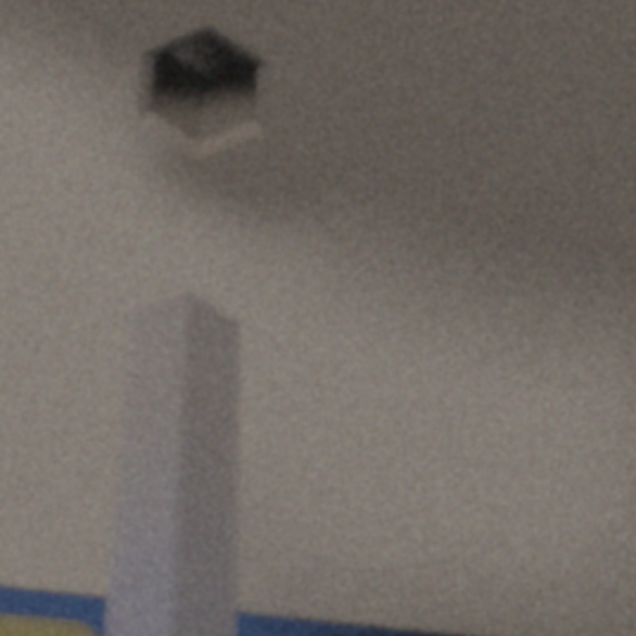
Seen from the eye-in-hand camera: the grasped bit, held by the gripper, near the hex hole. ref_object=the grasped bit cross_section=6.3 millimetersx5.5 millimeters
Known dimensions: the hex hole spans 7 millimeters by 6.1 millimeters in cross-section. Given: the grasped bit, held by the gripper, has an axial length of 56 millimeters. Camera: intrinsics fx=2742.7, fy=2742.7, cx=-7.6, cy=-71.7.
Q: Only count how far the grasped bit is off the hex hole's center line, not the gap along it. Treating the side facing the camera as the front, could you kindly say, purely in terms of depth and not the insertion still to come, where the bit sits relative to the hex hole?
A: Behind it
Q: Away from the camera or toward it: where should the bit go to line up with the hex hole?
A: Toward it
